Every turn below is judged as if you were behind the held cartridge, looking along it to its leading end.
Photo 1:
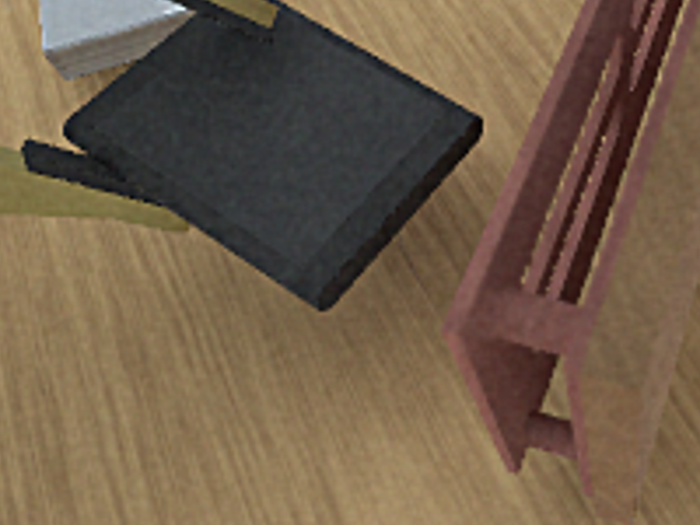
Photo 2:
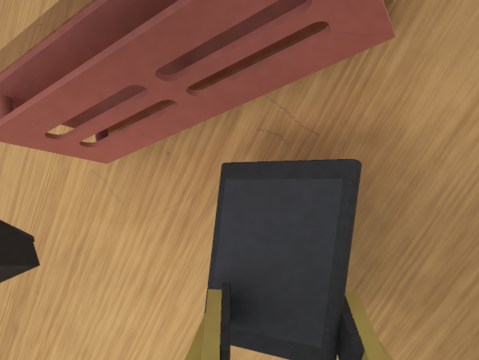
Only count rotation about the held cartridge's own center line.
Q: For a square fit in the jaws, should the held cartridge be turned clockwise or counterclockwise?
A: Clockwise
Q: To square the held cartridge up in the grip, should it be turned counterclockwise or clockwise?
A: Clockwise
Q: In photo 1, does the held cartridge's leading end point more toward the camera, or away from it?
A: Toward
